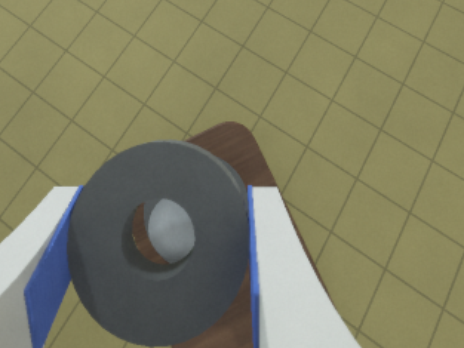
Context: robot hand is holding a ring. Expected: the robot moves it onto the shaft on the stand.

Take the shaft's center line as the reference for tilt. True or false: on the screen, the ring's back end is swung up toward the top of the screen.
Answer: False
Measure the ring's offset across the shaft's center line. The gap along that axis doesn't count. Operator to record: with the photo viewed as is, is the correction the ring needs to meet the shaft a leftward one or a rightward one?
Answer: Rightward
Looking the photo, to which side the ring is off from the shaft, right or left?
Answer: Left
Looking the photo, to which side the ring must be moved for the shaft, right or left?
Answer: Right
